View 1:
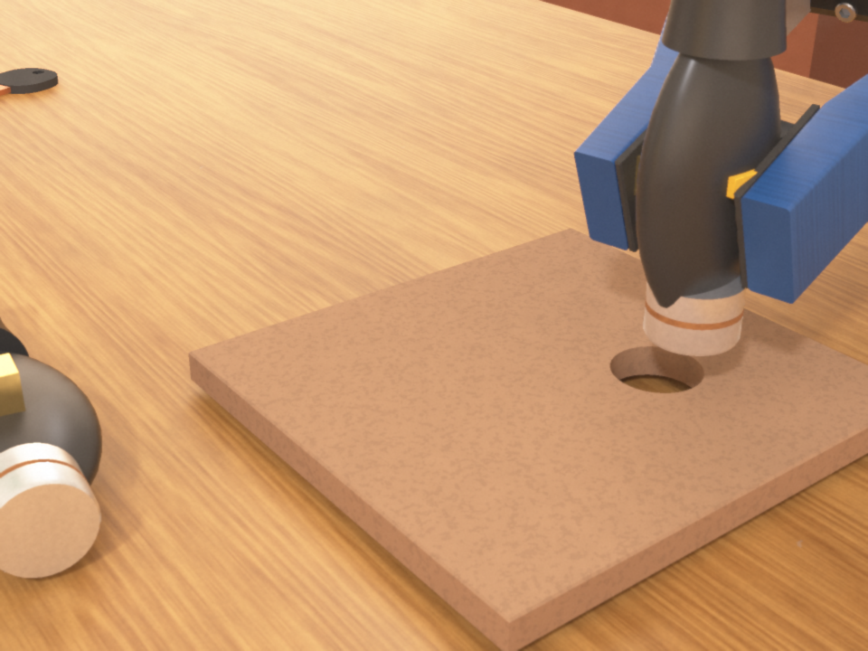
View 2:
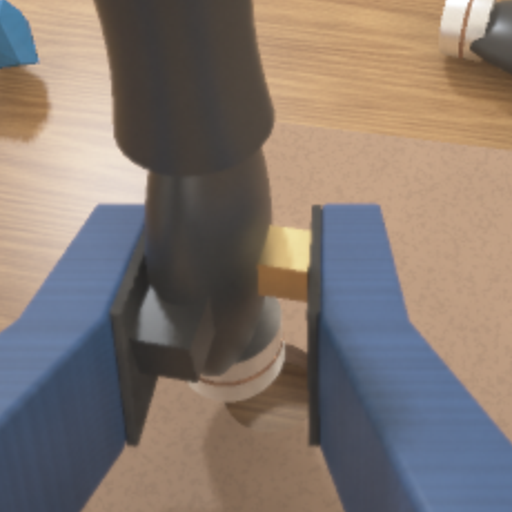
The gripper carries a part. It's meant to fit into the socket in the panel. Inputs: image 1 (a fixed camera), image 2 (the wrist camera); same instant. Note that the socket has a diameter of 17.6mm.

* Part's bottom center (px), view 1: [690, 333]
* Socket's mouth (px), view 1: [656, 369]
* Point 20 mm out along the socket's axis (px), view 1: [667, 272]
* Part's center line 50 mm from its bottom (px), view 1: [721, 62]
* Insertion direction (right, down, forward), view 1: [0.00, 0.88, 0.47]
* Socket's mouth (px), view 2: [272, 385]
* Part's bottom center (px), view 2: [232, 357]
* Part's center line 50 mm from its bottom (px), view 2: [197, 138]
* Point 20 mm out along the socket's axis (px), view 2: [264, 319]
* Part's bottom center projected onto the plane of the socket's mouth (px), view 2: [237, 387]
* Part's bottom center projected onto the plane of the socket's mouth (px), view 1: [685, 379]
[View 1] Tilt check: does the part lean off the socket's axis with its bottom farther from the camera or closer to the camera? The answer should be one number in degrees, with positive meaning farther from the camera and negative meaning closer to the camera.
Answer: 0
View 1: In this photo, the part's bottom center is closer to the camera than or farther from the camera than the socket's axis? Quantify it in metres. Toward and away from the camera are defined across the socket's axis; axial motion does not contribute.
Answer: Closer, 0.003 m
